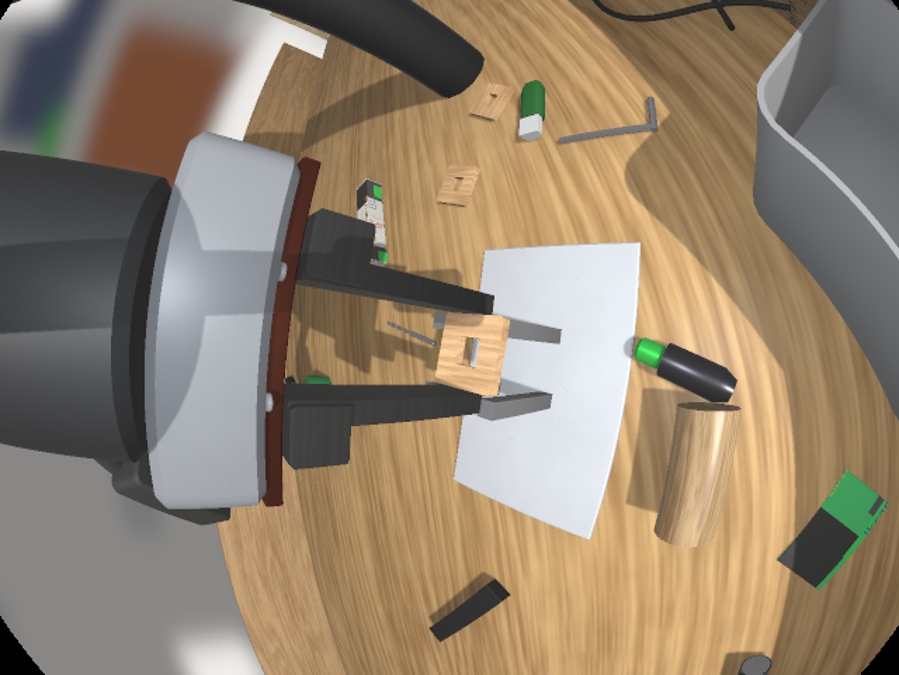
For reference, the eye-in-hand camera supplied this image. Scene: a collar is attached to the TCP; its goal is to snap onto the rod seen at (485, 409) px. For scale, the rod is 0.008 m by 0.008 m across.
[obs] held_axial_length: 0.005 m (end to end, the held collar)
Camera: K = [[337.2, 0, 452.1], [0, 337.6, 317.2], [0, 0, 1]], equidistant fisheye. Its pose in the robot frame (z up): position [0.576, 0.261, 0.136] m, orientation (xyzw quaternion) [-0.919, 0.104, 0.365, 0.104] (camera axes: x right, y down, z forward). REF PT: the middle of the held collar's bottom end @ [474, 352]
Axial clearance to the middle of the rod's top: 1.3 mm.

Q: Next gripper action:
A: Tilt the collar's back end 4 degrees toward the bottom of the picture, pivoting on its leading end. Shift the collar 24 mm toward the bottom of the picture and 4 mm toward the viewer. Then guide it straight on.
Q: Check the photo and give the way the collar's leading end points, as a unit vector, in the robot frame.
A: [-0.02, -0.07, -1.00]
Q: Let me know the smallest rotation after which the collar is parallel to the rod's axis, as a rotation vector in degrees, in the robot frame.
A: [4, -1, 0]
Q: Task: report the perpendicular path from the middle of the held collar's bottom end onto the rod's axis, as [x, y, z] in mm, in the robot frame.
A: [1.1, -24.6, 0.0]
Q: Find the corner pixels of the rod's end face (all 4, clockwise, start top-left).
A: [479, 398], [494, 402], [491, 421], [477, 416]
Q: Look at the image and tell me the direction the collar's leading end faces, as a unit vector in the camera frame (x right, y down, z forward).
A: [0.68, 0.19, 0.71]
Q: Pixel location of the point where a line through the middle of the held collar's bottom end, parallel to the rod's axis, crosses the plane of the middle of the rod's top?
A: [476, 352]
